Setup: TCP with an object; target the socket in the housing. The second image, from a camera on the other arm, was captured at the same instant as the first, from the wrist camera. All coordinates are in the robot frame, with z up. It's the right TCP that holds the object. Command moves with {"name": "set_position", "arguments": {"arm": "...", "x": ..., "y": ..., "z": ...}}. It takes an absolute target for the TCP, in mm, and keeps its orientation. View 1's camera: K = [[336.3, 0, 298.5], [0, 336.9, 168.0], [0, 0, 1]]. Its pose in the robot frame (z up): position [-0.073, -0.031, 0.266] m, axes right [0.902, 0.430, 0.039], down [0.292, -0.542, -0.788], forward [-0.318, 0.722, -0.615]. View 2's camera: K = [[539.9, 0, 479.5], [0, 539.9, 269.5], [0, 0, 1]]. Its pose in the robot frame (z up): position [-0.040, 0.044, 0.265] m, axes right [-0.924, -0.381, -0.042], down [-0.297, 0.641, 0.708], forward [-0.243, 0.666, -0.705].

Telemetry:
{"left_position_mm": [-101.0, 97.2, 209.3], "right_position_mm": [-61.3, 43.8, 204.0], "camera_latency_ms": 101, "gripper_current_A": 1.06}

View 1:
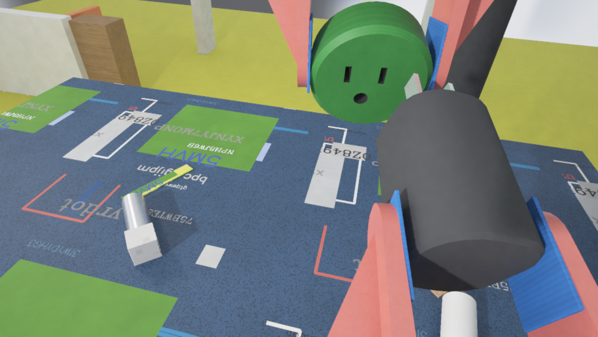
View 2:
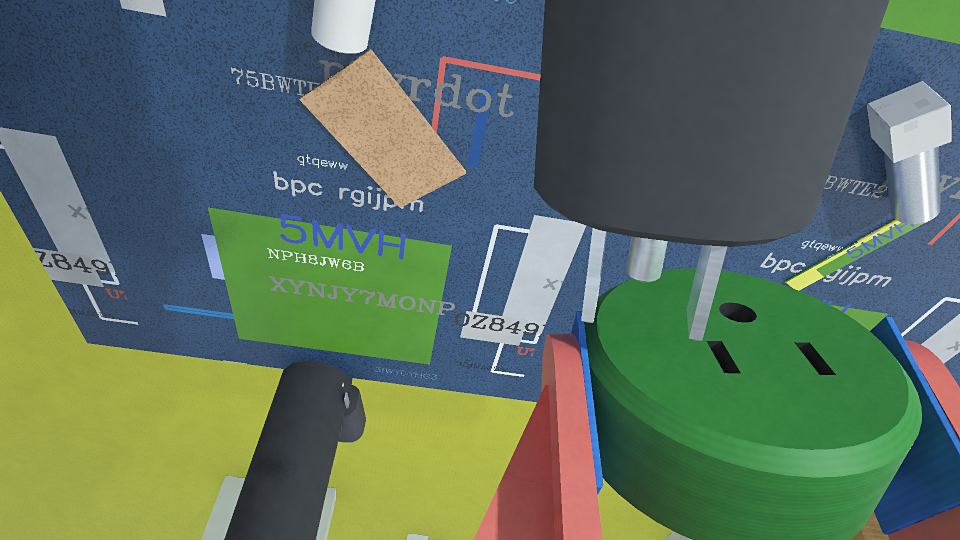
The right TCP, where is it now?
[-61.3, 43.8, 204.0]
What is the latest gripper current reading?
1.06 A
